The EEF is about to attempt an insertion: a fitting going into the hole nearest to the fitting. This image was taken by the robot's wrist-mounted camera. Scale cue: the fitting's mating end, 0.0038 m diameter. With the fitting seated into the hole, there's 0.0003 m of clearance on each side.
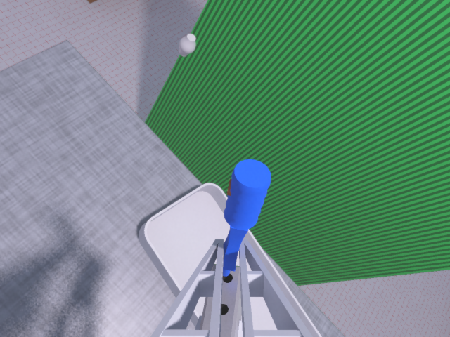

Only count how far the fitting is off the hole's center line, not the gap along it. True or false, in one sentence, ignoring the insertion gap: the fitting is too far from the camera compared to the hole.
True, it is too far from the camera.
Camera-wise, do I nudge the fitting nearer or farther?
nearer
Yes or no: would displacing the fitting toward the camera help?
Yes
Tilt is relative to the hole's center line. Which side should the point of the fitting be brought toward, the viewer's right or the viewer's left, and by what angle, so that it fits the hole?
The viewer's right, 11°
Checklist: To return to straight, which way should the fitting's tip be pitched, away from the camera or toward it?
The tip should be pitched 3° toward the camera.
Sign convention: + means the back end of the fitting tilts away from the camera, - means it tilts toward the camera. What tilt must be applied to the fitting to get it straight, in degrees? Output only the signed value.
+3
